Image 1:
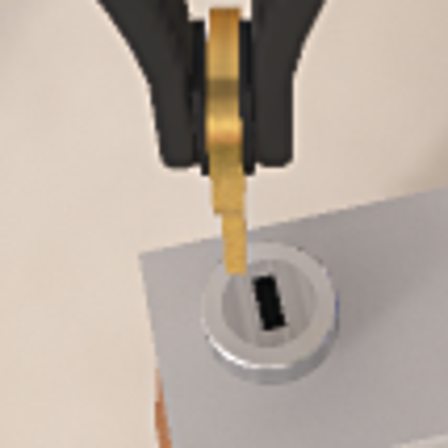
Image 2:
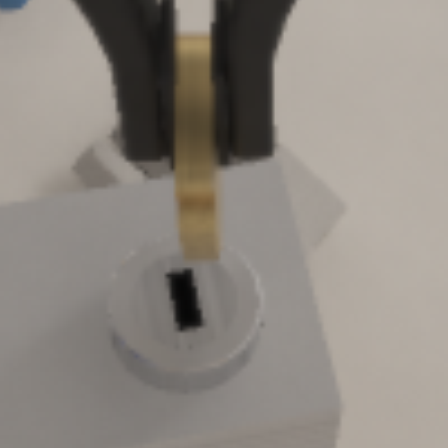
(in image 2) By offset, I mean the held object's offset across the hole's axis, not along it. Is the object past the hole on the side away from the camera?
Yes

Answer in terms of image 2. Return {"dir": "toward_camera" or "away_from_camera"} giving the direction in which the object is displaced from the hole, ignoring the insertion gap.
{"dir": "away_from_camera"}

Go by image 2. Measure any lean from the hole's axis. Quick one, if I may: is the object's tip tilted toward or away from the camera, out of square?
Away

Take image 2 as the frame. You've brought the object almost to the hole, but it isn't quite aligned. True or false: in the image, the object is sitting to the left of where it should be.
False

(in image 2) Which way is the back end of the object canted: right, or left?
It's canted left.

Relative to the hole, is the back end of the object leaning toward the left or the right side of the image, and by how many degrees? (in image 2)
Toward the left side, 3 degrees

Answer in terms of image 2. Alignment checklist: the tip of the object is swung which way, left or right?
right

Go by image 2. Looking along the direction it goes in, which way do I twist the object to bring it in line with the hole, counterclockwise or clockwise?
Twist it 11° counterclockwise.
